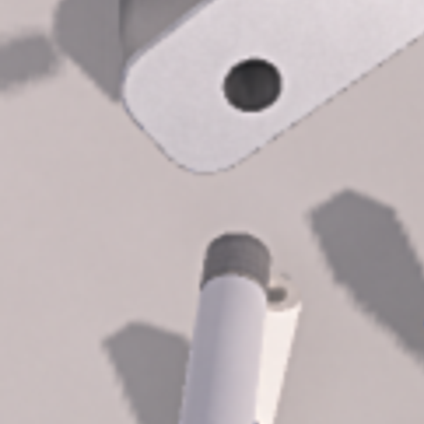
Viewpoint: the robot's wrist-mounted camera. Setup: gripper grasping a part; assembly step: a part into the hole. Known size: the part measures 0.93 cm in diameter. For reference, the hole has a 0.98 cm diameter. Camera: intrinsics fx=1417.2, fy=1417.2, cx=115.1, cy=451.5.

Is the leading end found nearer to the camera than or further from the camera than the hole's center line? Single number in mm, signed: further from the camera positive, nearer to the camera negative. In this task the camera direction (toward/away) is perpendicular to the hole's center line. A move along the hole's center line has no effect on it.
+0.6

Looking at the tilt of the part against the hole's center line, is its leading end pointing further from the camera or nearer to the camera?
nearer

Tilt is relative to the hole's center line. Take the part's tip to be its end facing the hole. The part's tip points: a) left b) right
b

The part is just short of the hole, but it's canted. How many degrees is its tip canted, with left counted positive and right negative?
-8.5°

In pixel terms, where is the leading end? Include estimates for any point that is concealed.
x=238, y=254

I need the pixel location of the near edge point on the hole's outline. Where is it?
x=249, y=58

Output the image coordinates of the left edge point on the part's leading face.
x=212, y=255

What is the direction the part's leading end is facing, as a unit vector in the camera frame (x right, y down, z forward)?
[0.14, -0.72, 0.68]

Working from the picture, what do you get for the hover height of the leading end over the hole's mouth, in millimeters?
45.7

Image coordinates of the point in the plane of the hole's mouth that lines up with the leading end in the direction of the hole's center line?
x=220, y=94
